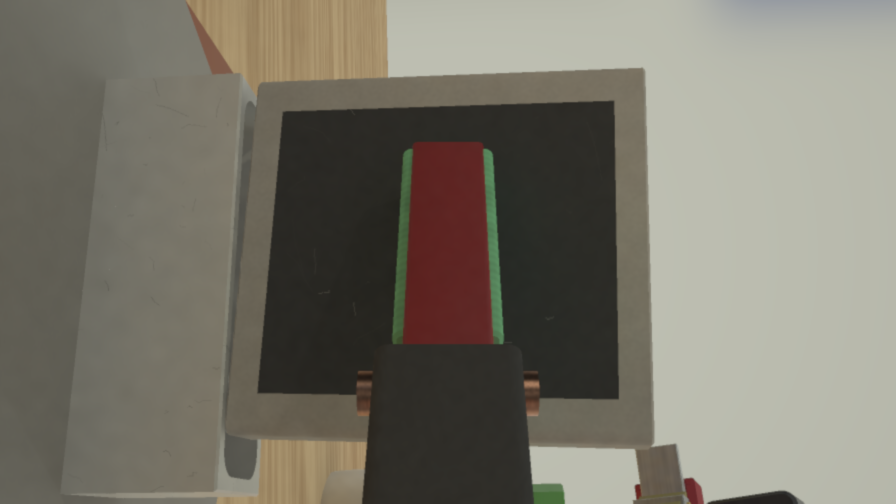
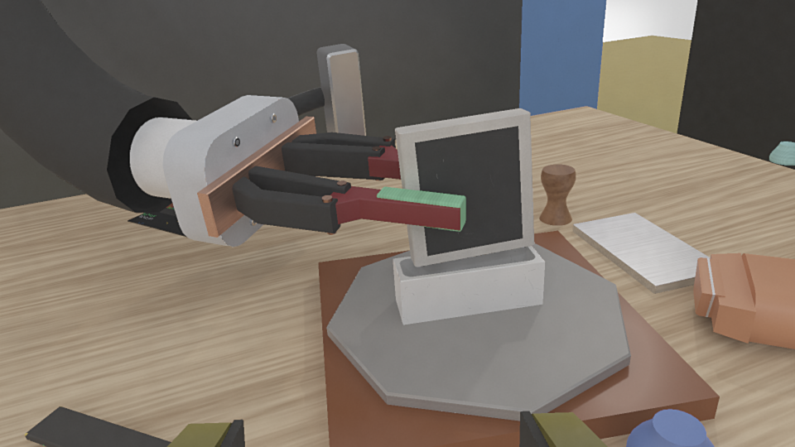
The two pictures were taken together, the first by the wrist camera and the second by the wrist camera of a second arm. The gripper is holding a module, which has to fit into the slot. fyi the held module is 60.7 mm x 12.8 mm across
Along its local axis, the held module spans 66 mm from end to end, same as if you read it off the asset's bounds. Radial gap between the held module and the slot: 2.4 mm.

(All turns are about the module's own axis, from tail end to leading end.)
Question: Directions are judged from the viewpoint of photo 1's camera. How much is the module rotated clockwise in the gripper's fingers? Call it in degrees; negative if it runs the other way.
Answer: -31.7

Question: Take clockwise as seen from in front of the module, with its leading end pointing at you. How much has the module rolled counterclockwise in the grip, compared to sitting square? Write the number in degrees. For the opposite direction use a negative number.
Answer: -31.7

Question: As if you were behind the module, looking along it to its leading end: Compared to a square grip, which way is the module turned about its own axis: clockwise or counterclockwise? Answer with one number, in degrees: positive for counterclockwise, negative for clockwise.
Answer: 31.7
